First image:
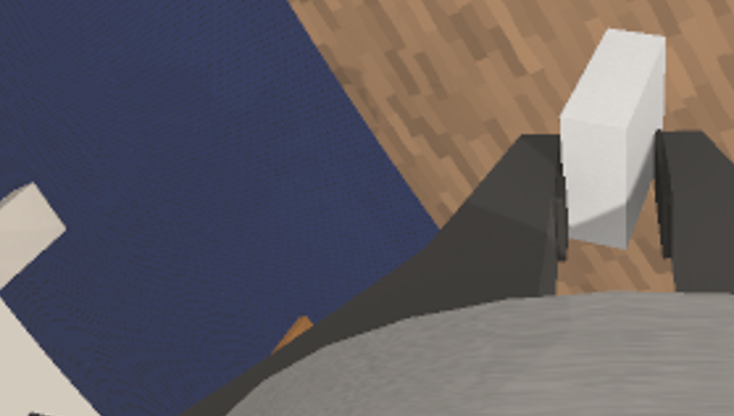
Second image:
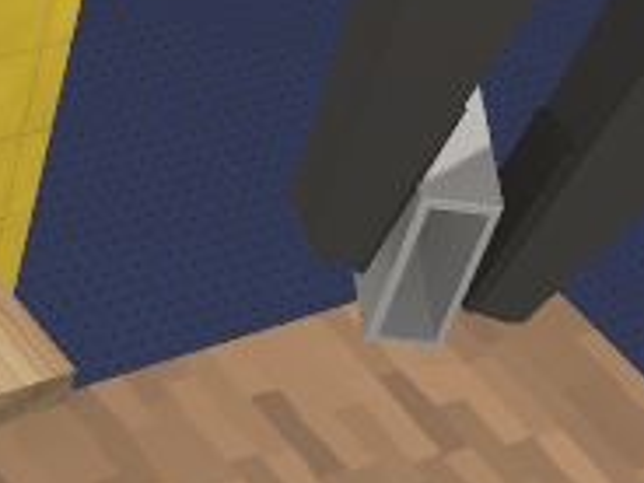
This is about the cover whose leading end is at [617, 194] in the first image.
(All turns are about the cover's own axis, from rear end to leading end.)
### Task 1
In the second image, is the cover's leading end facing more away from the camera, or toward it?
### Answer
Toward
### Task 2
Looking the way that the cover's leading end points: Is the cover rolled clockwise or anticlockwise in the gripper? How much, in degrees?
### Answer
17° clockwise
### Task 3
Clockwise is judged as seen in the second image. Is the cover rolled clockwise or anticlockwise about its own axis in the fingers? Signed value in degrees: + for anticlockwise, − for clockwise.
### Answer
17
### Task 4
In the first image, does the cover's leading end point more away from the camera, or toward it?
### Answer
Away
